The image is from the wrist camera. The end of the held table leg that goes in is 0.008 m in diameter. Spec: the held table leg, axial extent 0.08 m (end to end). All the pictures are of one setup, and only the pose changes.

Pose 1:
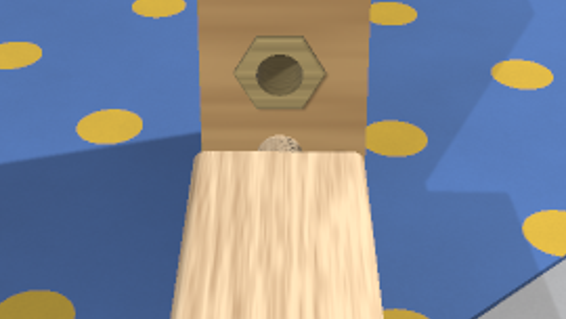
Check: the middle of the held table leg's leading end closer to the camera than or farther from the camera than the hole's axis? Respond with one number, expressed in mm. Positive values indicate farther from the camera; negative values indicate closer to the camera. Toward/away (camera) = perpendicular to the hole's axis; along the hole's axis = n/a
2.7

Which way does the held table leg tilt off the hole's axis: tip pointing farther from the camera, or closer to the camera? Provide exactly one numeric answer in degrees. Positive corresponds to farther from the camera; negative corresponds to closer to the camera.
5
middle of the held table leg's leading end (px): (279, 155)

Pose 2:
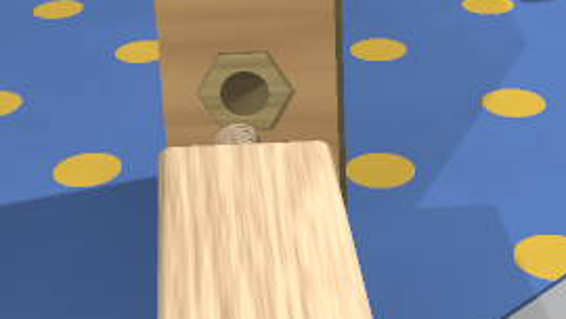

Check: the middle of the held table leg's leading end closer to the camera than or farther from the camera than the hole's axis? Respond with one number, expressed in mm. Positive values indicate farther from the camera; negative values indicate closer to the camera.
2.2

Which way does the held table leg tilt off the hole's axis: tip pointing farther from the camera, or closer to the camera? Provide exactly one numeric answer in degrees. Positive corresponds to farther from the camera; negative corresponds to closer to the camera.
-1
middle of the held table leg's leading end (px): (237, 144)

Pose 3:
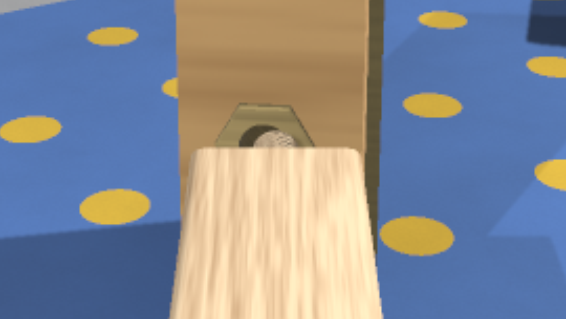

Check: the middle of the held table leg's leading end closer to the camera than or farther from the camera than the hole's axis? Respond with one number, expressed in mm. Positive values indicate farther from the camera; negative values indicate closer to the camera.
-0.9

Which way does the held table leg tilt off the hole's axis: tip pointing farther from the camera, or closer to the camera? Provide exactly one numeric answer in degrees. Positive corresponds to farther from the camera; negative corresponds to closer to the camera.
0
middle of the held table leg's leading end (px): (275, 151)

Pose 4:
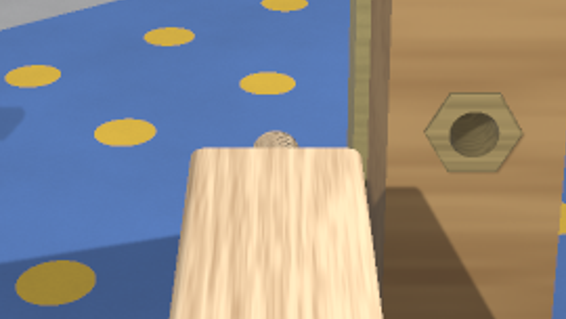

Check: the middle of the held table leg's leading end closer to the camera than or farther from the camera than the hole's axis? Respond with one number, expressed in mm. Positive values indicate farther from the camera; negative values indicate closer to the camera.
-7.0

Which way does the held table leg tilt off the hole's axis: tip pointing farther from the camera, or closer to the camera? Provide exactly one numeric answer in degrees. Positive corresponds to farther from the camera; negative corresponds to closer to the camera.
-2
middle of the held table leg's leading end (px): (275, 151)

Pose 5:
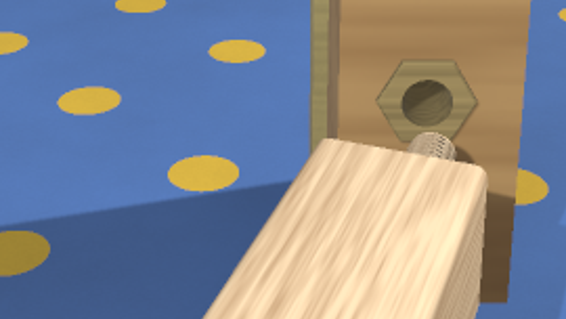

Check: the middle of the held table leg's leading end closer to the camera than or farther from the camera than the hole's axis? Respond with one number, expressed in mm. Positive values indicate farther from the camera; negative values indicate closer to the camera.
4.4
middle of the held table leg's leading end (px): (433, 153)

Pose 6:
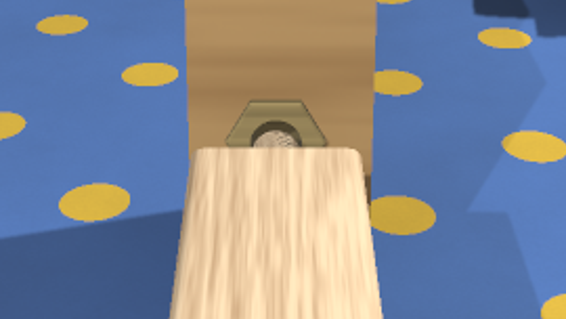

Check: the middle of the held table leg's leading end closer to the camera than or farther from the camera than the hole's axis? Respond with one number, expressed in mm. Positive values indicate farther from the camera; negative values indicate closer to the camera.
0.0

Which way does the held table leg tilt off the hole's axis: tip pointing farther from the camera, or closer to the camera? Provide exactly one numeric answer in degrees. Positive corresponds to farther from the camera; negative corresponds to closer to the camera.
0
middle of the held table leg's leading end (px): (275, 151)

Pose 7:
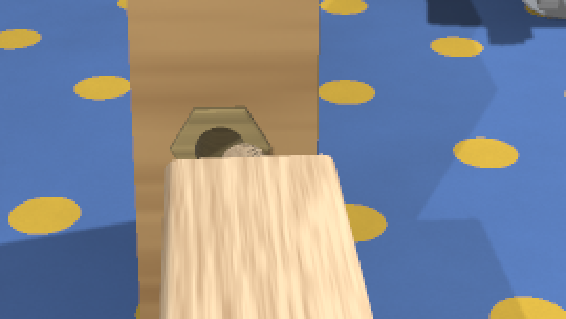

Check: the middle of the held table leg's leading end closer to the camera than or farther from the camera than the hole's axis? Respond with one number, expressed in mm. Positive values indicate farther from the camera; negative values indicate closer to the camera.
1.1

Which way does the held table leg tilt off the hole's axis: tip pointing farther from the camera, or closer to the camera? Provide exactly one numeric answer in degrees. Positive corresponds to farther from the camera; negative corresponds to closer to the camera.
1
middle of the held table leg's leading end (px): (243, 163)

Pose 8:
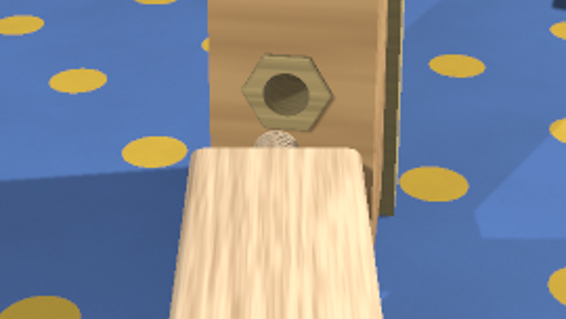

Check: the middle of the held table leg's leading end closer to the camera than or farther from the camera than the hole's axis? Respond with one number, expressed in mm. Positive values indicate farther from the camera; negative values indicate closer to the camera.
-0.8
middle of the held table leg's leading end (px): (275, 151)
